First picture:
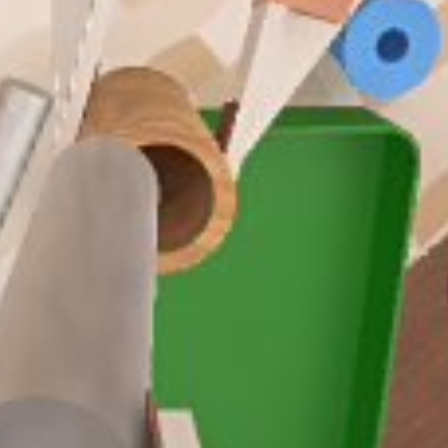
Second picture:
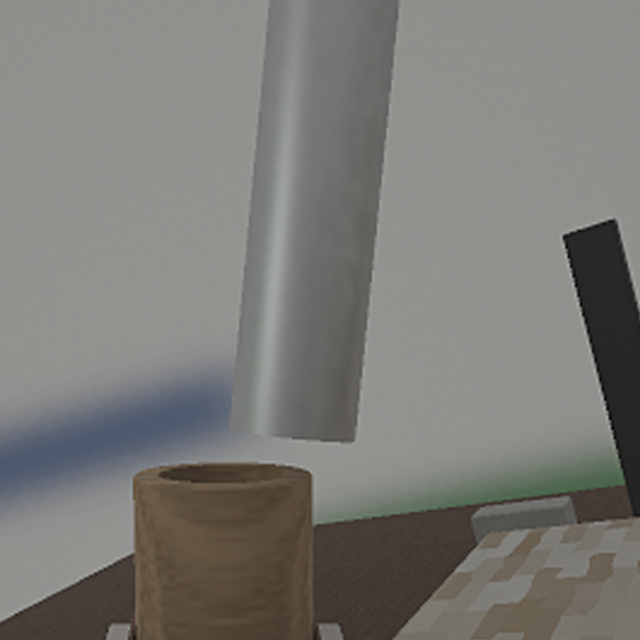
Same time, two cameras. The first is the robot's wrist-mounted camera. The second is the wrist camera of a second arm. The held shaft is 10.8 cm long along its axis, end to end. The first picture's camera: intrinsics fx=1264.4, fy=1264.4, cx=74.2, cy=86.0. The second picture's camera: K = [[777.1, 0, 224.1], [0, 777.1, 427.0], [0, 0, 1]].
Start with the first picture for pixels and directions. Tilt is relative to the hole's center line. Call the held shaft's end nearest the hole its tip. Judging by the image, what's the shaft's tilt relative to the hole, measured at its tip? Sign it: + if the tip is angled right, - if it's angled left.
6.0°
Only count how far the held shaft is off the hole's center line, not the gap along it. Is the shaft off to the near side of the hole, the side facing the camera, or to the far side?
near
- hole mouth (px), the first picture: (157, 199)
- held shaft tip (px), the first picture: (101, 191)
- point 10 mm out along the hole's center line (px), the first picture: (163, 214)
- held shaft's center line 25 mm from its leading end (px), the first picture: (92, 233)
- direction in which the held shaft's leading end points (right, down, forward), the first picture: [0.08, -0.19, 0.98]
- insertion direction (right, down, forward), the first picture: [-0.03, -0.19, 0.98]
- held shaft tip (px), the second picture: (291, 435)
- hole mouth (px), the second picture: (222, 473)
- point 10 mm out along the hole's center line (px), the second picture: (222, 412)
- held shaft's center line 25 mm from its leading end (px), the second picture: (306, 283)
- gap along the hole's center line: 6.2 mm
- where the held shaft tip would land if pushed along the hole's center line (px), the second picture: (291, 472)
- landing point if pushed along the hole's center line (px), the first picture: (99, 182)
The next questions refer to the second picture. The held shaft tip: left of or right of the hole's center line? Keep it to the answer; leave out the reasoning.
right
